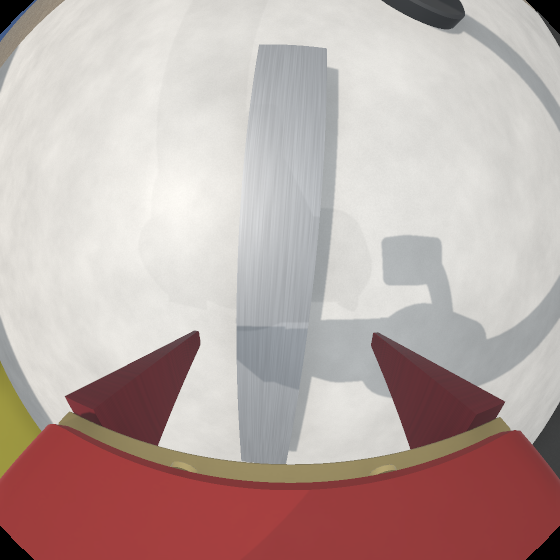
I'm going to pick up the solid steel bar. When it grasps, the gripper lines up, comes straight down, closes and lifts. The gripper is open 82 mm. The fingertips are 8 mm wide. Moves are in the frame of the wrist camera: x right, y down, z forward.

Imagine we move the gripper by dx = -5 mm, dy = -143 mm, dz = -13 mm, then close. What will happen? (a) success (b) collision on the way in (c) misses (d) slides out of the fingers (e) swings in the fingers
e
